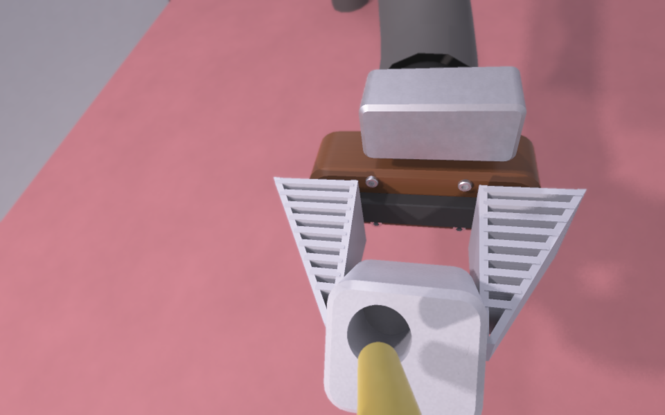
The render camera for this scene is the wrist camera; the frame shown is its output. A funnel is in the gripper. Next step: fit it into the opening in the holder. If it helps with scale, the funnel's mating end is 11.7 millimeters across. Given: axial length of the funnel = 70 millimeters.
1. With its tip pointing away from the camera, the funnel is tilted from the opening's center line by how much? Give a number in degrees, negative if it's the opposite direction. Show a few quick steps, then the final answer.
Tip at (378, 362)
20 mm back along its center line: (387, 409)
If it were straight, that would be at (363, 409)
The difference has a component of 8.2 px closer to the camera
At about 5.34 px/mm, that's 8.2 / 5.34 = 1.5 mm
Its back end leans asin(1.5 / 20) = 4° that way, so its tip points farther from the camera
Answer: 4

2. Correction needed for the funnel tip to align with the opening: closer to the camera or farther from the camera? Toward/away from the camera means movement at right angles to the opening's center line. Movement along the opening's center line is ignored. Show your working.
Tip at (378, 362), opening at (378, 336)
Gap along the axis ≈ 16.3 mm
Pushed straight in, it lands at (386, 337)
Its miss has a component of 2.7 px closer to the camera
Scale that way ≈ 3.65 px/mm
Offset = 2.7 / 3.65 = 0.7 mm
Answer: Farther

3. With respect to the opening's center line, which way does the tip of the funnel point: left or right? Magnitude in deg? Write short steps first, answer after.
Tip at (378, 362)
20 mm back along its center line: (387, 409)
If it were straight, that would be at (363, 409)
The difference has a component of 22.3 px right
At about 5.86 px/mm, that's 22.3 / 5.86 = 3.8 mm
Its back end leans asin(3.8 / 20) = 11° that way, so its tip points left
Answer: 11° left

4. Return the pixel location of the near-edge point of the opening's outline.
(388, 307)

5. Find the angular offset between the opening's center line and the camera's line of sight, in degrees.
21

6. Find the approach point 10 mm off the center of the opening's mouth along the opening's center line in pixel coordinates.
(373, 351)

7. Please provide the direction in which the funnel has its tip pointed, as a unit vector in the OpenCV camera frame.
[0.03, -0.03, 1.00]

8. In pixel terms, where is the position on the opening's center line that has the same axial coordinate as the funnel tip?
(369, 362)

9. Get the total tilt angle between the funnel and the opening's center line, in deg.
12
